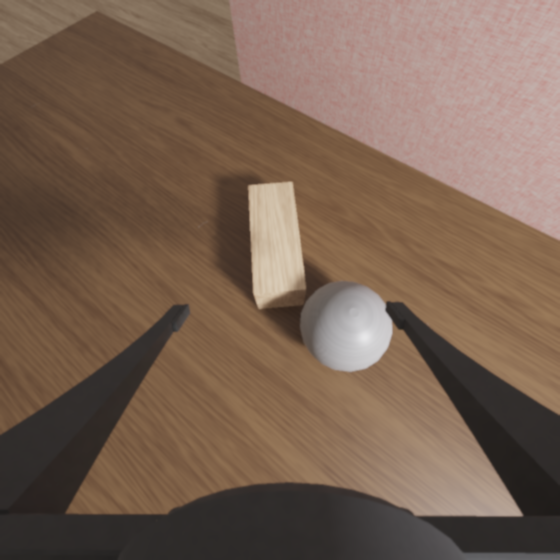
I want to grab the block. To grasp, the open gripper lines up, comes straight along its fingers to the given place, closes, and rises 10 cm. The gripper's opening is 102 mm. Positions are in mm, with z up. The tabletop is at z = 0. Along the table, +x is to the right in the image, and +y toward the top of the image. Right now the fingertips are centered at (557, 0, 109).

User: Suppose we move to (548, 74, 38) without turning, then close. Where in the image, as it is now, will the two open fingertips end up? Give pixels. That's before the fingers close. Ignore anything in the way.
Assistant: (216, 251) and (334, 249)

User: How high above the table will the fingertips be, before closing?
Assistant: 38 mm

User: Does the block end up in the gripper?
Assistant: Yes.

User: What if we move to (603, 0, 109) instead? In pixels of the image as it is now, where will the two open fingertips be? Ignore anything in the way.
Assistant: (276, 307) and (474, 305)

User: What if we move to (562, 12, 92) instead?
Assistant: (210, 297) and (380, 295)

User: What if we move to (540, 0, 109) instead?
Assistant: (158, 308) and (352, 306)

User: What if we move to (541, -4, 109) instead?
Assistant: (158, 316) and (355, 314)

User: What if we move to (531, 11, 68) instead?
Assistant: (174, 311) and (324, 310)

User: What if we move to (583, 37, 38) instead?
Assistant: (255, 290) and (381, 289)
